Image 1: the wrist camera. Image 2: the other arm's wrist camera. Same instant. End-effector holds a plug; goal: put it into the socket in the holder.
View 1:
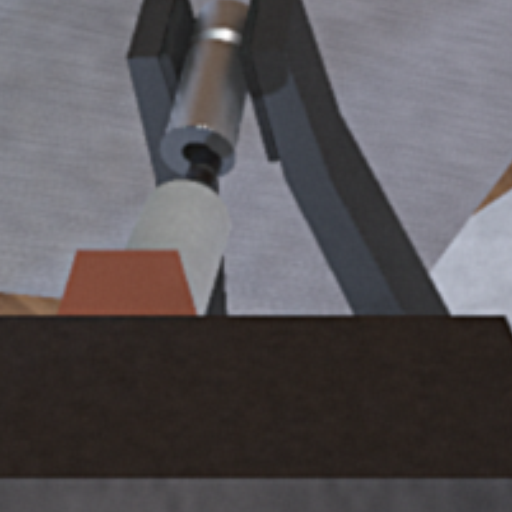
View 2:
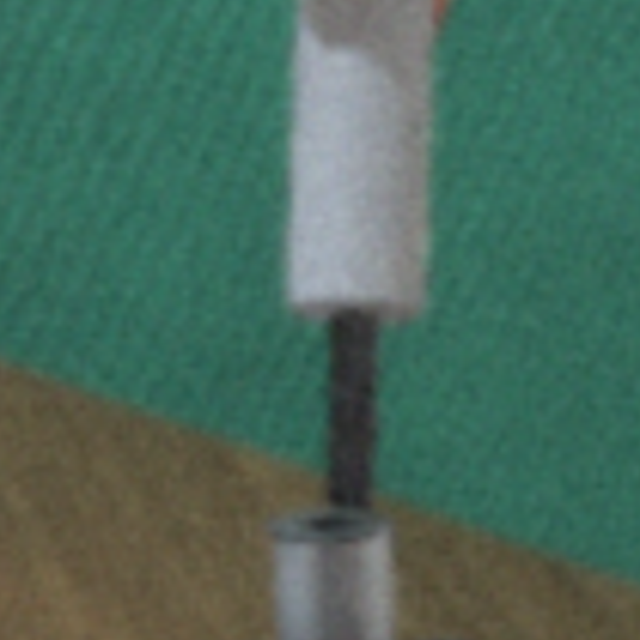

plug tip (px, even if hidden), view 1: (207, 160)
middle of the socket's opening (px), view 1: (197, 153)
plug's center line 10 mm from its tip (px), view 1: (192, 202)
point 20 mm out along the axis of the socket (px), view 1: (164, 291)
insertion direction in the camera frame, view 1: [0.21, -0.73, 0.65]
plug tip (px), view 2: (349, 508)
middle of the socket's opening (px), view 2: (330, 524)
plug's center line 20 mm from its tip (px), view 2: (358, 227)
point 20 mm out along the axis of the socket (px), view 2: (318, 237)
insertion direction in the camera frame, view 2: [0.02, 0.97, 0.25]
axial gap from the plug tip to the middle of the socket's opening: 1 mm
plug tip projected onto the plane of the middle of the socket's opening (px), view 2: (350, 523)
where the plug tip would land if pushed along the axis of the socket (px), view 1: (209, 153)
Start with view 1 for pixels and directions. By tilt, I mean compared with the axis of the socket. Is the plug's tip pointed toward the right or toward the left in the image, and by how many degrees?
Toward the right, 3.4°
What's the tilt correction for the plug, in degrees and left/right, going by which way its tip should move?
3.4° left
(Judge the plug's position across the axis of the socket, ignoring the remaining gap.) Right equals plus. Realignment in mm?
-1 mm
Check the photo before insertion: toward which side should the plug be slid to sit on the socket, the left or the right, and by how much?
The left, 1 mm
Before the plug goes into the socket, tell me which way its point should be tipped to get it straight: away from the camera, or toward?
Toward
